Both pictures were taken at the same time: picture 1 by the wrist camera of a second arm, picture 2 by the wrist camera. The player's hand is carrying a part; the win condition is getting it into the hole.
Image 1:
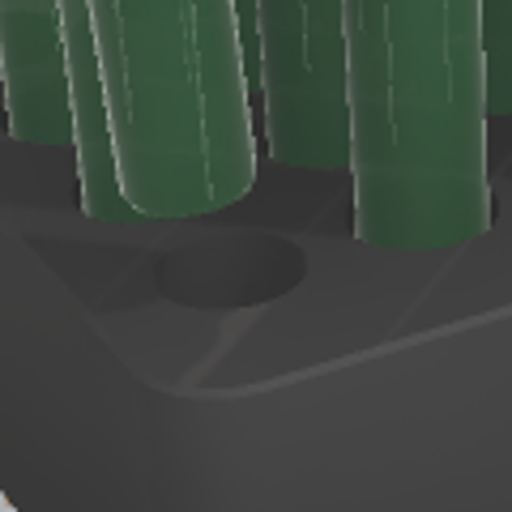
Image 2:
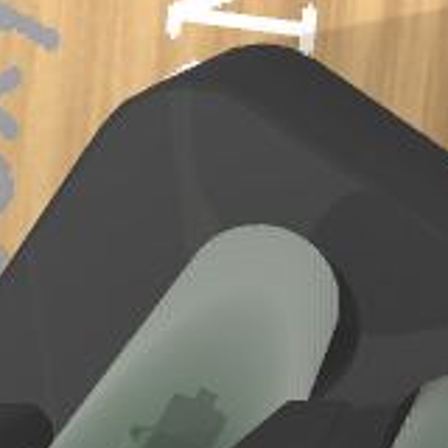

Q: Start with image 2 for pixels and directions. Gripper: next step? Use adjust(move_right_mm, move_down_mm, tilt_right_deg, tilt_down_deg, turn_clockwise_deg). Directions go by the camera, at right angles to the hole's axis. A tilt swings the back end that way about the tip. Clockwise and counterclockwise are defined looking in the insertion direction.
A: adjust(-0.8, 3.7, -4, 0, 0)
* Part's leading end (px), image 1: [189, 189]
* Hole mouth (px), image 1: [229, 270]
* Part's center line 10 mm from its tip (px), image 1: [172, 74]
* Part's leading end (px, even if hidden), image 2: [261, 299]
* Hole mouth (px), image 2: [272, 325]
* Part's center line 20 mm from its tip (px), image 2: [230, 354]
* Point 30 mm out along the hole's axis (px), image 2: [199, 409]
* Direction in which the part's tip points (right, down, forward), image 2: [-0.09, -0.19, 0.98]
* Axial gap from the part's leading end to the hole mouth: 9.2 mm
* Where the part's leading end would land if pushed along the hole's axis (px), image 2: [280, 278]
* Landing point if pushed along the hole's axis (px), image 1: [199, 288]

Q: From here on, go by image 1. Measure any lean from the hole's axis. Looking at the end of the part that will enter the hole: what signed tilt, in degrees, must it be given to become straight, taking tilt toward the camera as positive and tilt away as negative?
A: -2°
